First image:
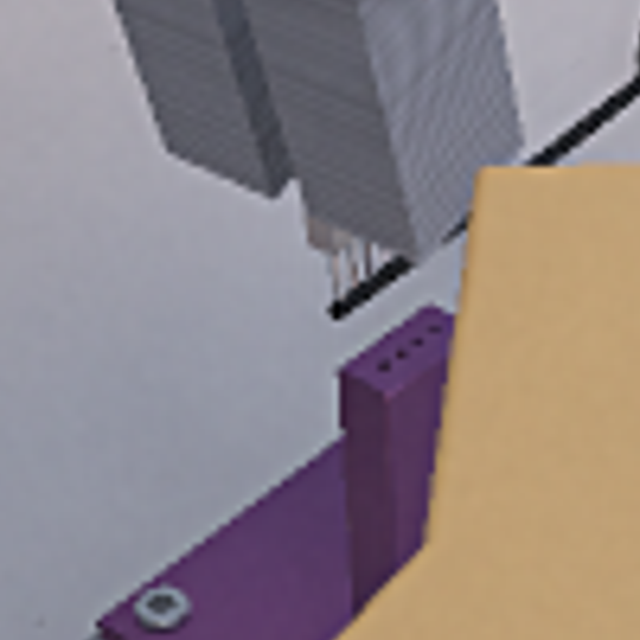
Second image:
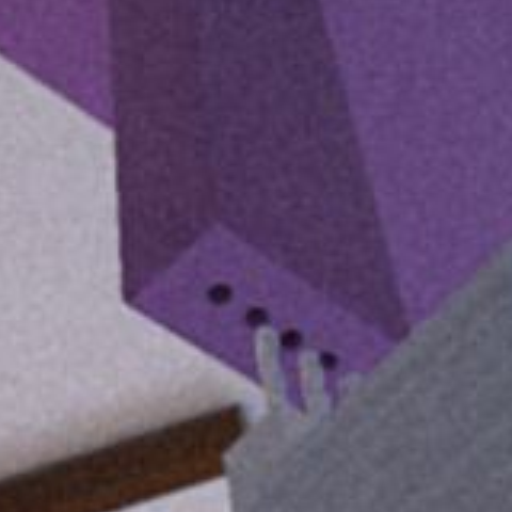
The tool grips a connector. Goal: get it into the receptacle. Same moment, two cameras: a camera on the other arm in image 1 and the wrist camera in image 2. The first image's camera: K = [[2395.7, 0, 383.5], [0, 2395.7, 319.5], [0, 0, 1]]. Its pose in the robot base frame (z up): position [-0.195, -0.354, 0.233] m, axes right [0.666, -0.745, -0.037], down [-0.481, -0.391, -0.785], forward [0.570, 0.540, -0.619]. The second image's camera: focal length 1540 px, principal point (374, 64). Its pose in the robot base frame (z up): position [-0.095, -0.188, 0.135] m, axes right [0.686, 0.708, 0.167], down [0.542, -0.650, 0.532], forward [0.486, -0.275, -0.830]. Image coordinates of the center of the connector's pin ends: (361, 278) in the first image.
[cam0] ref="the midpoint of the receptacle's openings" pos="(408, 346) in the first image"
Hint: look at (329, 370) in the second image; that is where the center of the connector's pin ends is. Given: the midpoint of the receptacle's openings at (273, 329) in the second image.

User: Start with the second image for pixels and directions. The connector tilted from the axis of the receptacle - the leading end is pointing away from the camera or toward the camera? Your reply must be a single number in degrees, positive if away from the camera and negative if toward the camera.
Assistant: +2
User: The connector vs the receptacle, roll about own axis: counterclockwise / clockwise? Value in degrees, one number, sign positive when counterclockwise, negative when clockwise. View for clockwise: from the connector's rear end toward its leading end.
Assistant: +4
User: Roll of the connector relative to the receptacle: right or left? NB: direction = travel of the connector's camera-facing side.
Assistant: Left
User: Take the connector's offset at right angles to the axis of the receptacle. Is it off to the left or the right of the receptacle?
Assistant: right
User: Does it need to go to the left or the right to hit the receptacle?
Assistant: left
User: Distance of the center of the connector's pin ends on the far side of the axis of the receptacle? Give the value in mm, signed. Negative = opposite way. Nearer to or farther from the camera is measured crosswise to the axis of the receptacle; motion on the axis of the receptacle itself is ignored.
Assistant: -4.2
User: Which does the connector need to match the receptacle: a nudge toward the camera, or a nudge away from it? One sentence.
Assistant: It needs a nudge away from the camera.
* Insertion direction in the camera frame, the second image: [-0.17, -0.53, 0.83]
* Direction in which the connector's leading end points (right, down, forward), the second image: [-0.18, -0.50, 0.85]
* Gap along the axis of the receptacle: 8.0 mm
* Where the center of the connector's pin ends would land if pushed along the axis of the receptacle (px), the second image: (306, 258)
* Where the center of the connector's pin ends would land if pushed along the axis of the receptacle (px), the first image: (364, 339)
